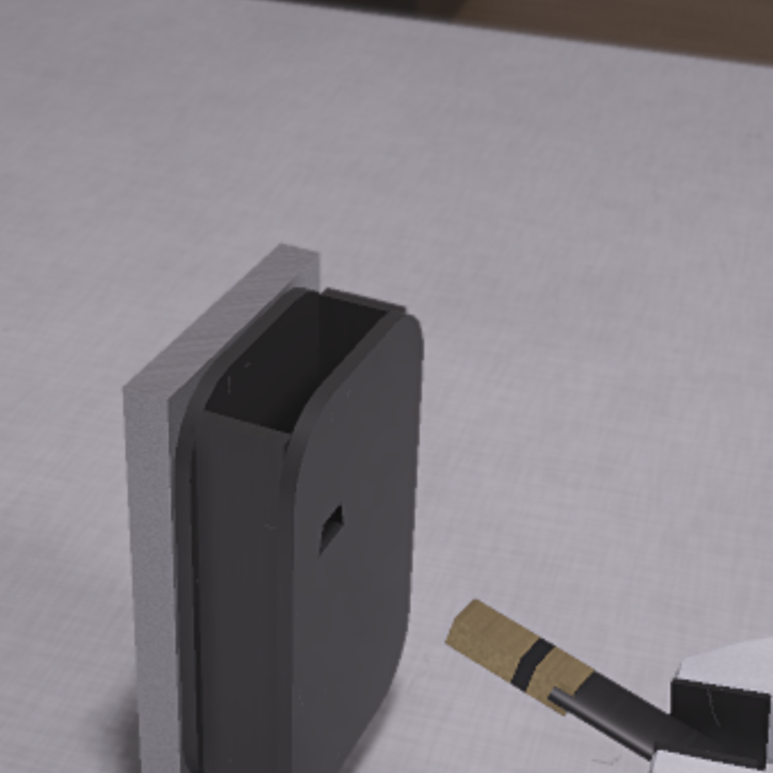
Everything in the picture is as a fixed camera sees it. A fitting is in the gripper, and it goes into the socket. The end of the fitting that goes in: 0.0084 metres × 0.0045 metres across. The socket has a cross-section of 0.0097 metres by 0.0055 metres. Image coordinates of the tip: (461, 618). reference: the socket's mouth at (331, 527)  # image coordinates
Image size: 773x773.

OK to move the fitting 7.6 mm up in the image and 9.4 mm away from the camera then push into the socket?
Not yet. Tilt the fitting's back end 13° up in the image, pivoting on its tip. Then make that move, and guide it straight in.

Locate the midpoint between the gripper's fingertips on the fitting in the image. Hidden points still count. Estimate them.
(661, 748)

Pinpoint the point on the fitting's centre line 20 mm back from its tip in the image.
(575, 686)

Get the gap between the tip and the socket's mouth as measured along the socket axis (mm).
27.3

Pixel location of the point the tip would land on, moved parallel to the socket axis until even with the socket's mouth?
(298, 567)

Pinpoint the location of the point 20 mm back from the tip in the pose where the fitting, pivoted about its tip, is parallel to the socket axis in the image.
(587, 657)
